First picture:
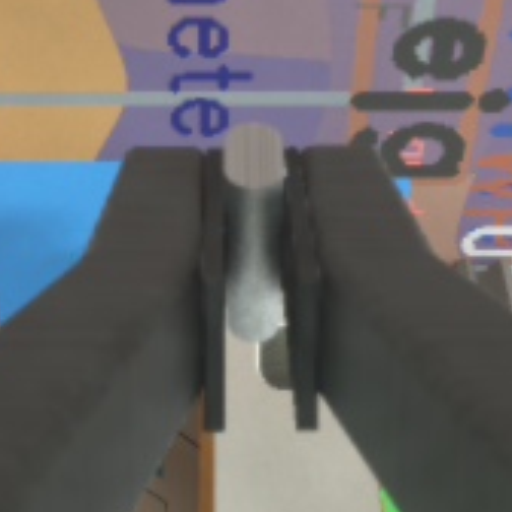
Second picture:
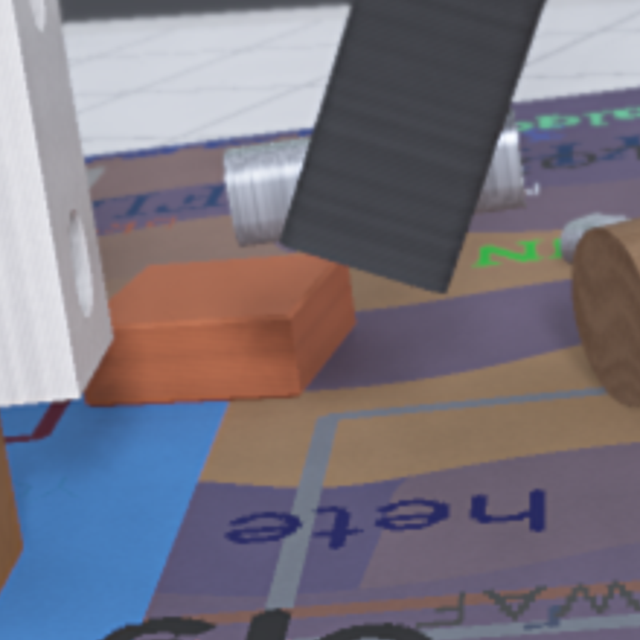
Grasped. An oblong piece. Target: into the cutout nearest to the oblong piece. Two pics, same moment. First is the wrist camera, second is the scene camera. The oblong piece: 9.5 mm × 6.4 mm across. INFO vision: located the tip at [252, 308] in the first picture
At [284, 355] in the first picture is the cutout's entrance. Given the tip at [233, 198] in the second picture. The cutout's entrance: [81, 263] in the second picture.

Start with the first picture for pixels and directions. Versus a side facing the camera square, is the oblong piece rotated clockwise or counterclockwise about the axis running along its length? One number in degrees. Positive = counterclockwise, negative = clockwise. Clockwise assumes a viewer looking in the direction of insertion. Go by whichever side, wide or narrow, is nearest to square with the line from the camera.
1.7
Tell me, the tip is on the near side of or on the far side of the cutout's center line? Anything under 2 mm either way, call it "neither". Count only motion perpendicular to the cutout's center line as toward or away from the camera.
Near side
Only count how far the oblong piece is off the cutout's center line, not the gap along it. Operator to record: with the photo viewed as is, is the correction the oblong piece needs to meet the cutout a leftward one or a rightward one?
Rightward
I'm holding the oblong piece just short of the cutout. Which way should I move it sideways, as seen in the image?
Right.
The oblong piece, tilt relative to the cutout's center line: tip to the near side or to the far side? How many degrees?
1.3 deg to the far side
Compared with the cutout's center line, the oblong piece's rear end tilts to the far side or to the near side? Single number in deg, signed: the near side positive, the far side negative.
1.3
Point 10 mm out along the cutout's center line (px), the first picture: [286, 309]
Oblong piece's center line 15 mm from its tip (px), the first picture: [253, 229]
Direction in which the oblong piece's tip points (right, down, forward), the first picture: [0.02, 0.76, 0.65]
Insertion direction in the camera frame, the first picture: [0.01, 0.77, 0.64]
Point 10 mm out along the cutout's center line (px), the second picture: [182, 251]
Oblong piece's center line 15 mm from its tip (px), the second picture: [388, 176]
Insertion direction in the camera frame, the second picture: [-0.97, 0.10, 0.21]
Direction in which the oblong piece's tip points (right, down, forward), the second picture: [-0.97, 0.12, 0.21]
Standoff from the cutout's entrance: 14.9 mm
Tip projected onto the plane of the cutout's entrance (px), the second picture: [83, 216]
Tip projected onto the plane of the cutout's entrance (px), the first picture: [251, 379]
